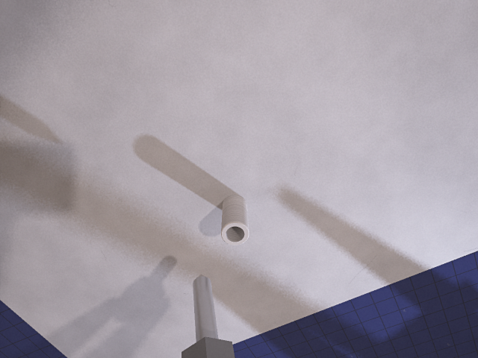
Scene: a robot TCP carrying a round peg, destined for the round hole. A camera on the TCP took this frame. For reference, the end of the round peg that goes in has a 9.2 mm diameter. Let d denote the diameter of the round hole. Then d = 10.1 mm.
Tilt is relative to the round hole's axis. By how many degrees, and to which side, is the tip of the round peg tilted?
9° to the left
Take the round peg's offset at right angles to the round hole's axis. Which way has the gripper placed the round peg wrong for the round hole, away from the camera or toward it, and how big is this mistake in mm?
Away from the camera, 16.4 mm.
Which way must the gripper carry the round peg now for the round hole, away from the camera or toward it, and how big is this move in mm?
Toward the camera, 16.4 mm.
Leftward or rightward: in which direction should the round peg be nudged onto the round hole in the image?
Rightward
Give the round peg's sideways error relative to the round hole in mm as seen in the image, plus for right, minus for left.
-16.4 mm
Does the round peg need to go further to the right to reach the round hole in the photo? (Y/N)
Y
